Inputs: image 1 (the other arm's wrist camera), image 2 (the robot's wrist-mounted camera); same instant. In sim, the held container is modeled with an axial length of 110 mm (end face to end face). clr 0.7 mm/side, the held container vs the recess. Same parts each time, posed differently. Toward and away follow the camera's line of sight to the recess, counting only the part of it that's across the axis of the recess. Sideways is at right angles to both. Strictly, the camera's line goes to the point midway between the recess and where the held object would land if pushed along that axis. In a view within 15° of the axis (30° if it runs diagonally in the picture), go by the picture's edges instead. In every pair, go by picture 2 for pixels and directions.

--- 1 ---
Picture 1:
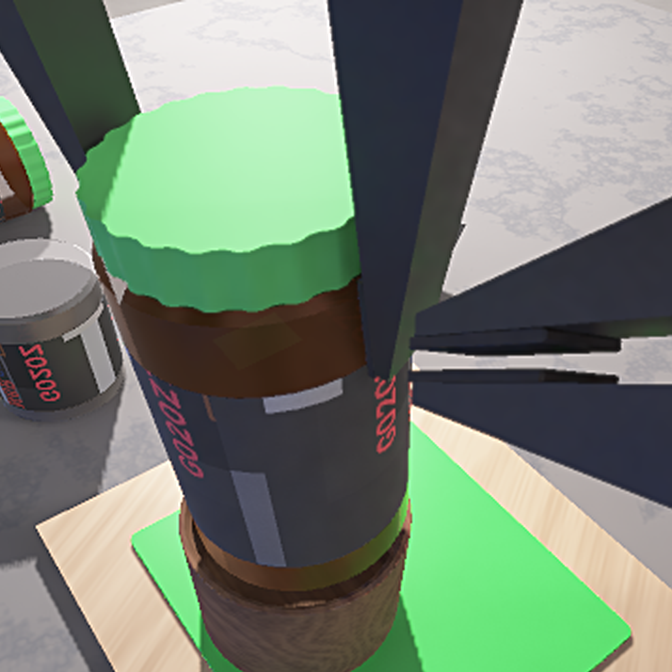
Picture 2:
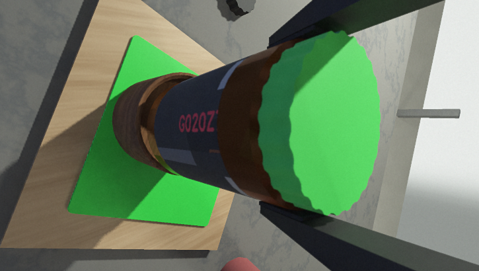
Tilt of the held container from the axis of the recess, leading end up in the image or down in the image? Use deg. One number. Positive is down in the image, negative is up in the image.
4
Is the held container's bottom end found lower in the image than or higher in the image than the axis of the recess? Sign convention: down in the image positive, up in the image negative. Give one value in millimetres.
3
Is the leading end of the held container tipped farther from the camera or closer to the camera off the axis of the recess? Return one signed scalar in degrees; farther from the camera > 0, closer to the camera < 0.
3
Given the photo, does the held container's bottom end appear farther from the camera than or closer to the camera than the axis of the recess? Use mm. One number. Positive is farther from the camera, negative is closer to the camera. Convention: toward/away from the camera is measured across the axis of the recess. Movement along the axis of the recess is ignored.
-1
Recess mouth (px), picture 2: x=188, y=125

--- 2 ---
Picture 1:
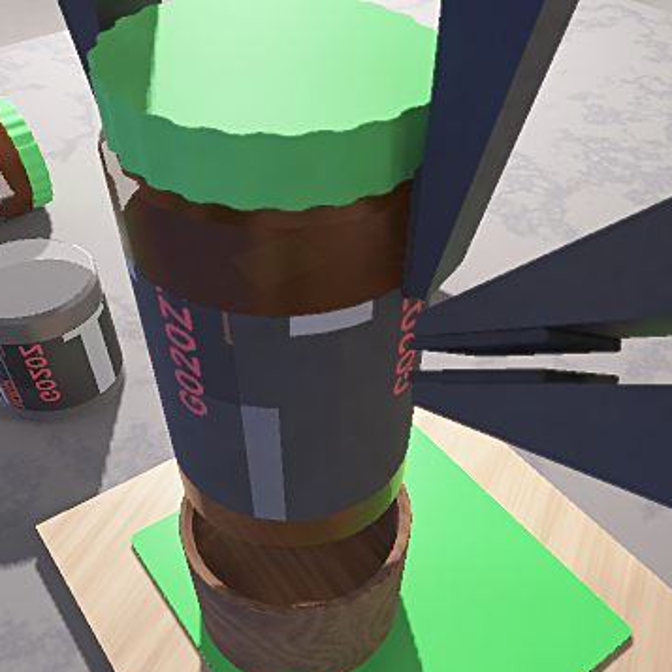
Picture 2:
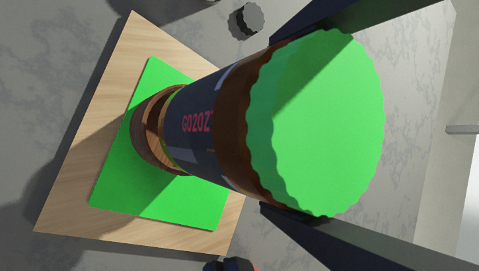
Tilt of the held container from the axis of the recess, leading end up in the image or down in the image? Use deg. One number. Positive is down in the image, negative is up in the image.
0
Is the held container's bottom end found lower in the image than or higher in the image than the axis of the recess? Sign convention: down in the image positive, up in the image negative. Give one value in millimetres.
0
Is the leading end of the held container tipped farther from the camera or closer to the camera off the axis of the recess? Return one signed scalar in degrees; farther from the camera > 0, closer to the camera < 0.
0
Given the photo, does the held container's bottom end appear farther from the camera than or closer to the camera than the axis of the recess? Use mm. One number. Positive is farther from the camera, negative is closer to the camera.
0
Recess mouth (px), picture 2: x=190, y=131

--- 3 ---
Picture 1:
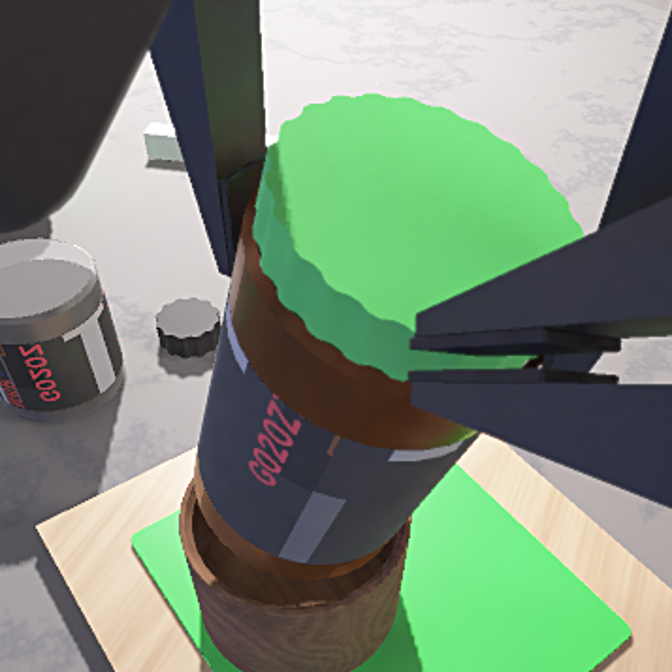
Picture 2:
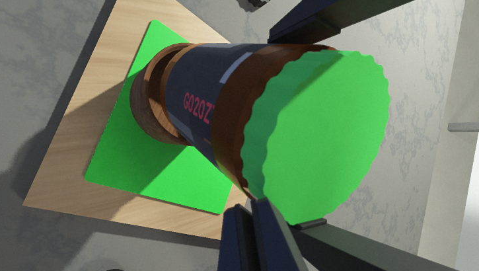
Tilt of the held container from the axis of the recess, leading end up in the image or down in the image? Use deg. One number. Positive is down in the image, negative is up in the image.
-16
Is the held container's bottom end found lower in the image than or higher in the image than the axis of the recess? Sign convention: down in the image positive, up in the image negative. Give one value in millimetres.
1
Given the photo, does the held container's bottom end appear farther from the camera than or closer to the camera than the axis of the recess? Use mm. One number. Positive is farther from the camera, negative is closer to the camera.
2
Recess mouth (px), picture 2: x=196, y=96
